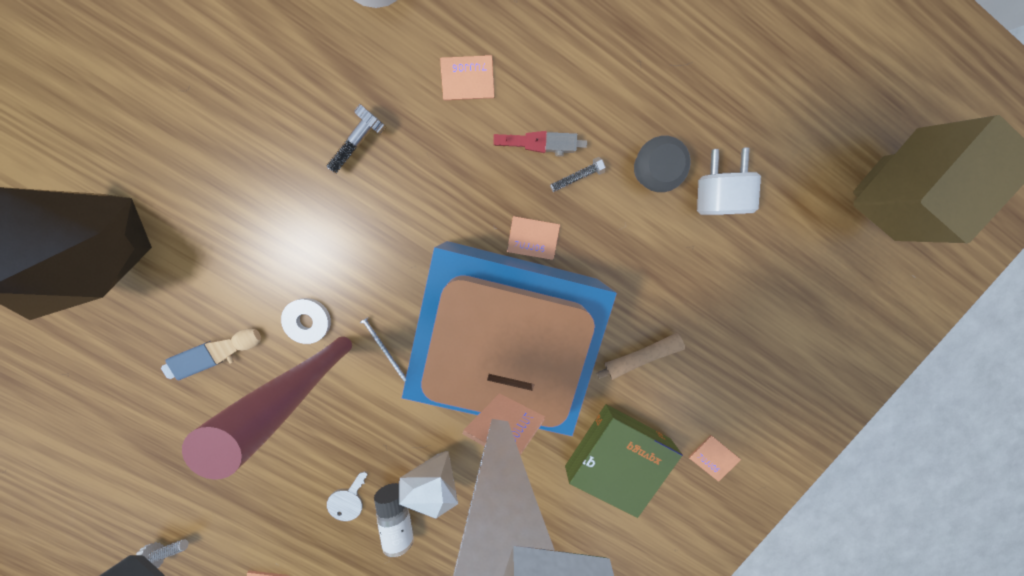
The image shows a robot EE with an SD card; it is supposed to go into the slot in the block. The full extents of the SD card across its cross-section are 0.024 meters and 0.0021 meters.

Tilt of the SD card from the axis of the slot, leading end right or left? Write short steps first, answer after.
Leading end at (521, 406)
10 mm back along its center line: (512, 417)
If it were straight, that would be at (522, 417)
The difference has a component of 10.2 px left
At about 2.28 px/mm, that's 10.2 / 2.28 = 4.5 mm
Its tail end leans asin(4.5 / 10) = 27° that way, so its leading end points right
Final answer: Right
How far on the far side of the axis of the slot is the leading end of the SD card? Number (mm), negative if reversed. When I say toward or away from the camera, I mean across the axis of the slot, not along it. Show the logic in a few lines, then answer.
Leading end at (521, 406), slot at (510, 382)
Gap along the axis ≈ 34.7 mm
Pushed straight in, it lands at (518, 375)
Its miss has a component of 6.1 px towards the camera
Scale that way ≈ 1.7 px/mm
Offset = 6.1 / 1.7 = 3.6 mm
Final answer: -3.6
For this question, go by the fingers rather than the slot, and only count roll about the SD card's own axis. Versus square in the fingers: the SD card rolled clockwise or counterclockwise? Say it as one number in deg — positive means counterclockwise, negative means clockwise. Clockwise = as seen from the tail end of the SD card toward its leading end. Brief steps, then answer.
Across its leading end, its midline runs from (499, 395) to (544, 418)
Square in the fingers, that would run from (499, 395) to (544, 418)
So it's rolled about 0°
Final answer: 0
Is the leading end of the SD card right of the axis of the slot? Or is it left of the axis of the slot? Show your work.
Leading end at (521, 406), slot at (510, 382)
Gap along the axis ≈ 34.7 mm
Pushed straight in, it lands at (518, 375)
Its miss has a component of 8.4 px right
Scale that way ≈ 1.81 px/mm
Offset = 8.4 / 1.81 = 4.6 mm
Final answer: Right
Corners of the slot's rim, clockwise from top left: (488, 373), (534, 384), (532, 391), (486, 380)
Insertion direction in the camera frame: [-0.02, -0.19, 0.98]
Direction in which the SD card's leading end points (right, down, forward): [0.43, -0.23, 0.87]
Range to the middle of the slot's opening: 22.2 cm
